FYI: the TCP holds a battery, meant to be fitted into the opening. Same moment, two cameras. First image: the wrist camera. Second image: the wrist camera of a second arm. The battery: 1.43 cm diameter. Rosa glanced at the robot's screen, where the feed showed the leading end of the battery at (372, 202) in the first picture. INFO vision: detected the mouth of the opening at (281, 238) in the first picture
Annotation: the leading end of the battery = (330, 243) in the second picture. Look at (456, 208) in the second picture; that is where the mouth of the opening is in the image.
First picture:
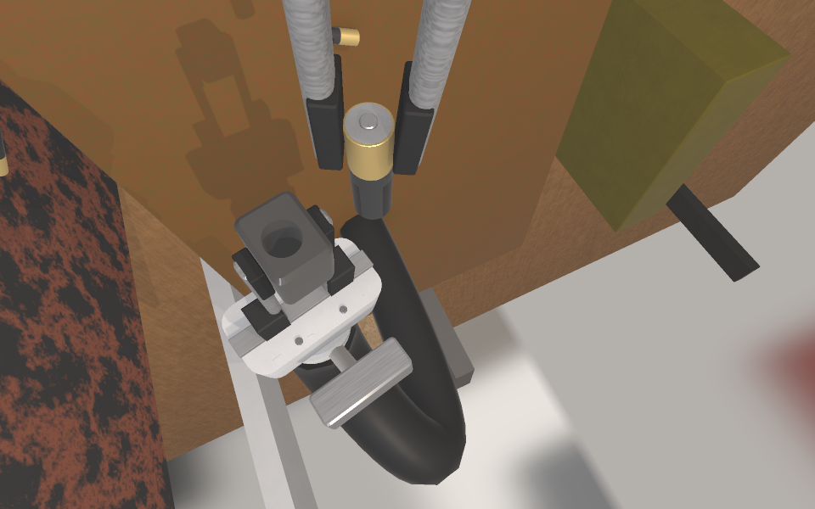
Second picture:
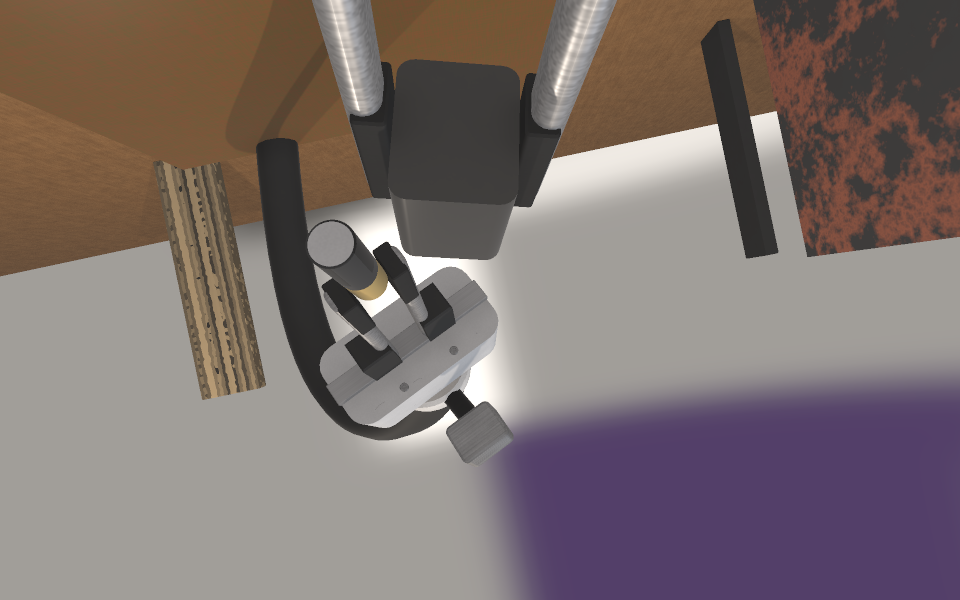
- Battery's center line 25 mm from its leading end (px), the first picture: (371, 169)
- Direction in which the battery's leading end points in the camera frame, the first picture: [-0.05, 0.32, 0.95]
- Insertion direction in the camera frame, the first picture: [-0.15, 0.31, 0.94]
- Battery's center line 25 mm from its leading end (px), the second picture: (352, 265)
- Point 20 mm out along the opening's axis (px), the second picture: (455, 235)
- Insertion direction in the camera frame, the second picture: [0.07, -0.24, -0.97]
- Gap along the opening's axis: 7.0 mm
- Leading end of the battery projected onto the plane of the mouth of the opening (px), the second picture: (325, 234)
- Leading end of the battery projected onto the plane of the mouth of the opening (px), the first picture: (371, 210)

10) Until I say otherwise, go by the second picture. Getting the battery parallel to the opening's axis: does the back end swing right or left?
Left

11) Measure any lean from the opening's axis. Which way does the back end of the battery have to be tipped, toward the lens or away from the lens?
Toward the lens
